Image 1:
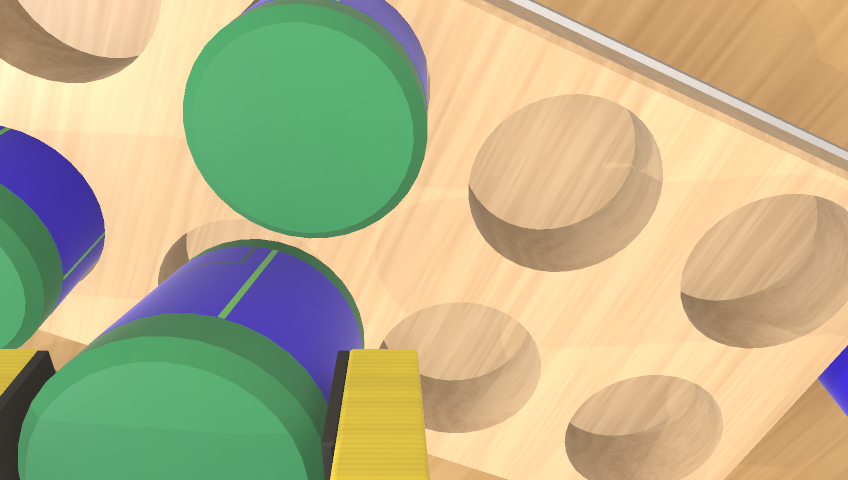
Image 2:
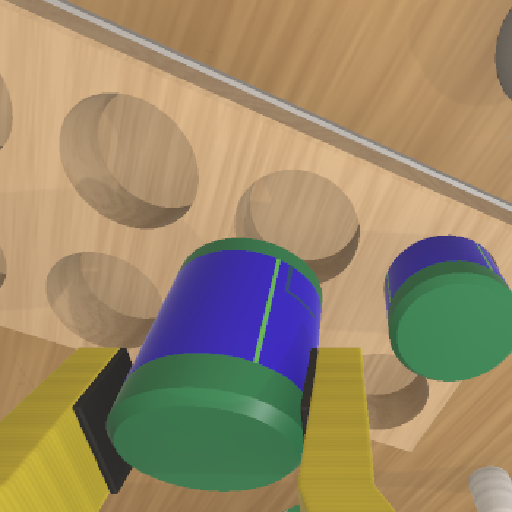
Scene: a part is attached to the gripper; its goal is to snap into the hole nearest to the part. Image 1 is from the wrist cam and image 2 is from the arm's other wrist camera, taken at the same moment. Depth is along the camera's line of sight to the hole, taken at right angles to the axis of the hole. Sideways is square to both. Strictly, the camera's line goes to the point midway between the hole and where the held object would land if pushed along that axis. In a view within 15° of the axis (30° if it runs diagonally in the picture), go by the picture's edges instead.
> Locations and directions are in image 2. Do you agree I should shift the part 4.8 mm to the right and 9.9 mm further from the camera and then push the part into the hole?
Not yet. That move goes the wrong way. Tilt the part's tail end 6.2° to the left and 11.4° nearer to the camera, pivoting on its leading end. Move the part 4.8 mm to the right and 9.9 mm nearer to the camera. Then push it straight in.
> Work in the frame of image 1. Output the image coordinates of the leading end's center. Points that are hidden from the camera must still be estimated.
[263, 334]
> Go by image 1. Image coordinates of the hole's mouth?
[247, 298]
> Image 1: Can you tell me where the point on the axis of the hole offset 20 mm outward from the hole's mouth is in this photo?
[221, 359]
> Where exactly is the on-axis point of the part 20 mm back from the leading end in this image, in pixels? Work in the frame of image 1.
[229, 390]
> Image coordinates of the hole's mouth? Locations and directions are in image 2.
[297, 232]
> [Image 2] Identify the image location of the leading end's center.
[253, 289]
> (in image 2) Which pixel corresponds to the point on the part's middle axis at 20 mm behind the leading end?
[236, 352]
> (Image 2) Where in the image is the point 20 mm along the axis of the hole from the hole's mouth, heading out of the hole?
[286, 262]
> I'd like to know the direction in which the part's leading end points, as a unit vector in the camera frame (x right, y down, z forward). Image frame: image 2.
[-0.01, -0.66, 0.75]
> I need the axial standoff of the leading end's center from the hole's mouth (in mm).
21.7 mm
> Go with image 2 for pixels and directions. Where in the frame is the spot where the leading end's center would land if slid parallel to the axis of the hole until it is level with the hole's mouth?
[270, 253]
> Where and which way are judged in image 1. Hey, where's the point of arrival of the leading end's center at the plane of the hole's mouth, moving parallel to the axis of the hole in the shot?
[286, 269]
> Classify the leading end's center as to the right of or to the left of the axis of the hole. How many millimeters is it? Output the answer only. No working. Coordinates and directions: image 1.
Right, 5.1 mm
